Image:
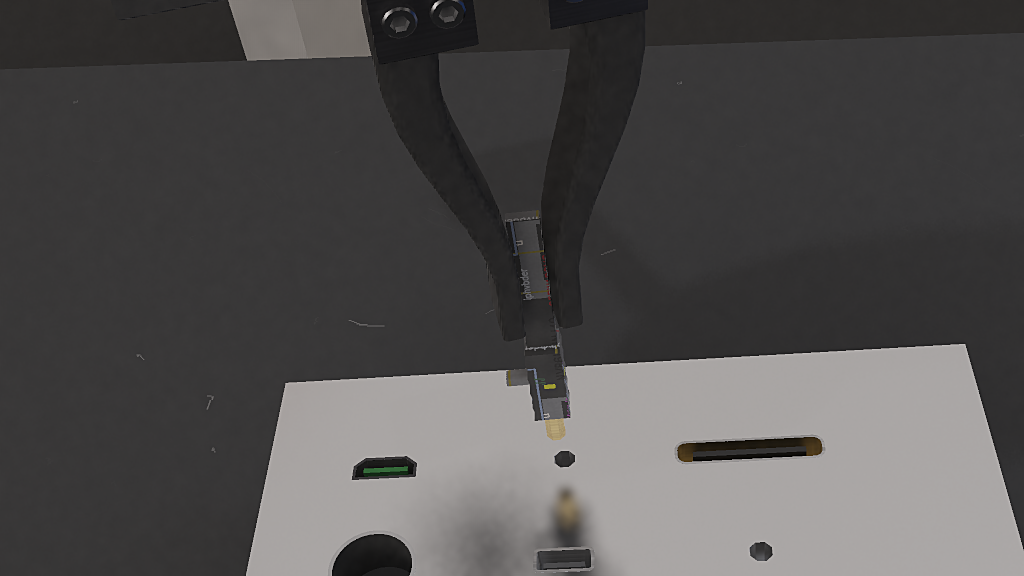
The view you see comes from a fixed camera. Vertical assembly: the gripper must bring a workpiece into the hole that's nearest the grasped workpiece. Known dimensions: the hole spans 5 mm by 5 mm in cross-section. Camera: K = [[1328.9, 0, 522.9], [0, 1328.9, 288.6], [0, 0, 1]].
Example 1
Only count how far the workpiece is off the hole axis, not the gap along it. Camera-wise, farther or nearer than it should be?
Nearer

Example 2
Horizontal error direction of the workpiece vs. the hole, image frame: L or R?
L

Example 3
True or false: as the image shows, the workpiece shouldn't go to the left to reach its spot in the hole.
True

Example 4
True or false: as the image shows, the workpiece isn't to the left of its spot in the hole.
False
